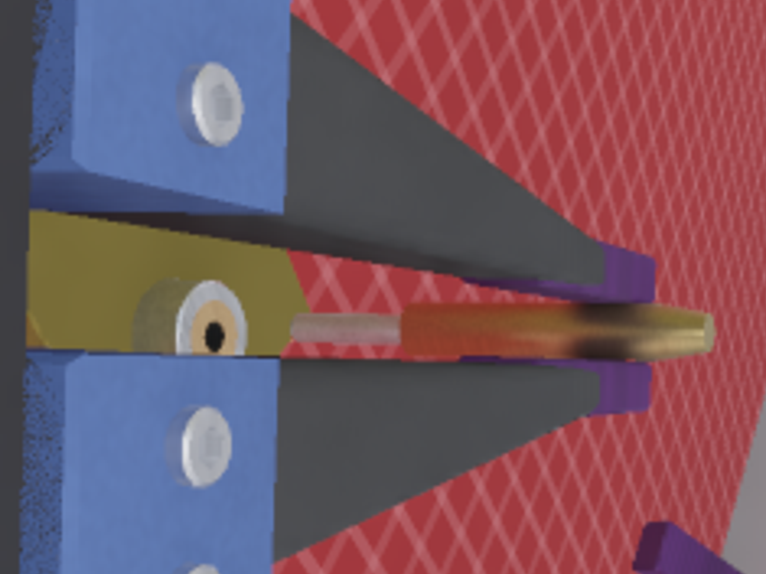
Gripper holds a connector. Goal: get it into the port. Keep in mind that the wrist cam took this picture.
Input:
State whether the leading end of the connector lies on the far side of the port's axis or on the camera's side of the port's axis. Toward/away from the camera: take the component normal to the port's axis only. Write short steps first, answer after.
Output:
Tip at (295, 328), port at (214, 336)
Gap along the axis ≈ 9.4 mm
Pushed straight in, it lands at (237, 324)
Its miss has a component of 22.3 px away from the camera
Scale that way ≈ 4.56 px/mm
Offset = 22.3 / 4.56 = 4.9 mm
Answer: far side

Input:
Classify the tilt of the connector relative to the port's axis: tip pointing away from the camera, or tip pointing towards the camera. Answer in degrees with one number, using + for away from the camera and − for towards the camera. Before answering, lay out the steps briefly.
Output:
If it were straight, the connector would be seen about 56° from end-on
It's seen about 56° from end-on
Its rear end leans 56 - 56 = 0°
Answer: 0
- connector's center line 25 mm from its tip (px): (460, 329)
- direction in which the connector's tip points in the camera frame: [-0.94, -0.03, 0.33]
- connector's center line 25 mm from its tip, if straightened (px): (461, 336)
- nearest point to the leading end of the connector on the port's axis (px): (274, 340)
